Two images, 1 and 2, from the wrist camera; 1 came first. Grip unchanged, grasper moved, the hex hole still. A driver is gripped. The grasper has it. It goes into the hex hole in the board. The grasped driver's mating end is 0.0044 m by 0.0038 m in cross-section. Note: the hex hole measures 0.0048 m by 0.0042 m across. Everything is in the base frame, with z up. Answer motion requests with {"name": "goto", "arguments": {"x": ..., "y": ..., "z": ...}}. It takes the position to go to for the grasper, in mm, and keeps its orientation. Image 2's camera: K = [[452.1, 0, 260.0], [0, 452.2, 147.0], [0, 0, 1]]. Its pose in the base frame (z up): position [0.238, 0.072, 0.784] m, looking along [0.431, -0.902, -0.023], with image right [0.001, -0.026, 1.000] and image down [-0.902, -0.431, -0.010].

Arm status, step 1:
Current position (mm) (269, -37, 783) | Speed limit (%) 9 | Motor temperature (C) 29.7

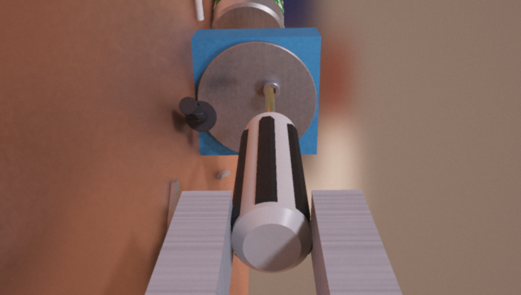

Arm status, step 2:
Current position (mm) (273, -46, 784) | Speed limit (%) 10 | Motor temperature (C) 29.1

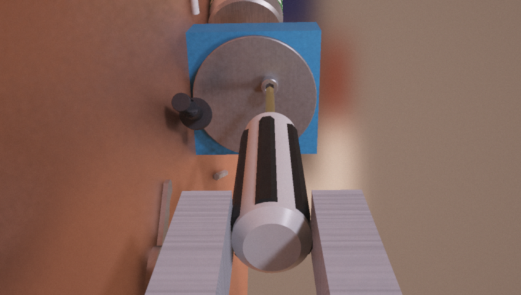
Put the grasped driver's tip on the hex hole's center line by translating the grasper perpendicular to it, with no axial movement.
{"name": "goto", "arguments": {"x": 273, "y": -46, "z": 784}}
